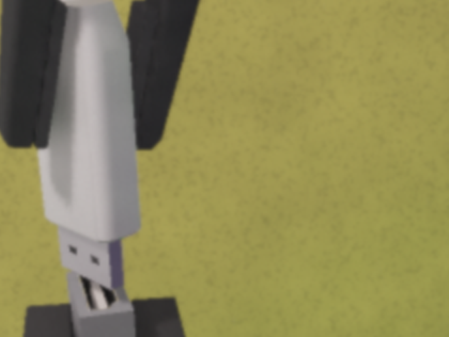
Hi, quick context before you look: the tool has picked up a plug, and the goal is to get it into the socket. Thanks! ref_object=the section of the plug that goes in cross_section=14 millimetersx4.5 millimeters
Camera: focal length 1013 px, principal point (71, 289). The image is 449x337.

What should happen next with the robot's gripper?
Turn the plug 28.5° clockwise, as seen from its tail end. Then guide it straight in.
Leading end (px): (96, 274)
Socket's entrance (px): (98, 290)
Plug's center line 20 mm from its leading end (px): (86, 160)
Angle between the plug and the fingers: 14.0°
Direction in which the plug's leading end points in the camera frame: [0.09, 0.90, 0.43]
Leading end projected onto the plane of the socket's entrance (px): (98, 290)
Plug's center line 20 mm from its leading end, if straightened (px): (86, 160)
